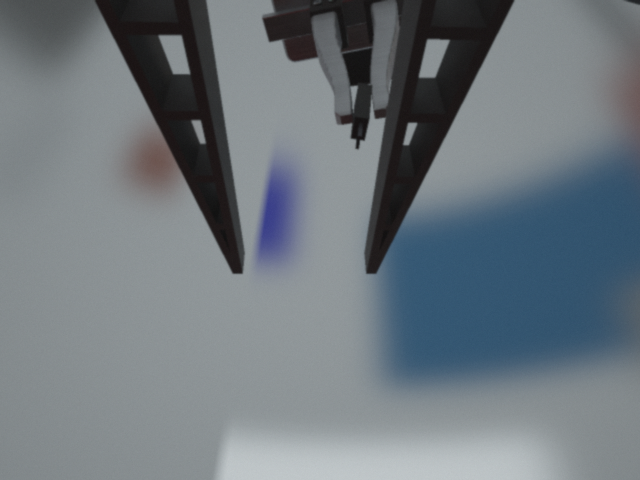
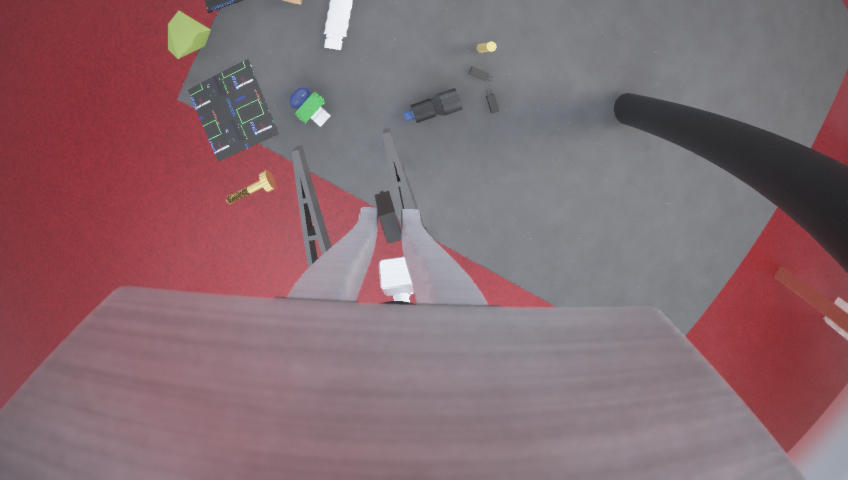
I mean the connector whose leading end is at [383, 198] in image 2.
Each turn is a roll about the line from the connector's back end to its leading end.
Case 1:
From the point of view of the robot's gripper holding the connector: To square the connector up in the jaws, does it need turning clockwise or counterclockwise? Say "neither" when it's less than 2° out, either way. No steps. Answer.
clockwise
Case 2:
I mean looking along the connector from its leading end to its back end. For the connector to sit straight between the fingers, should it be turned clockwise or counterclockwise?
counterclockwise
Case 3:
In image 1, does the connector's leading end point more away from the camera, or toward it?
toward
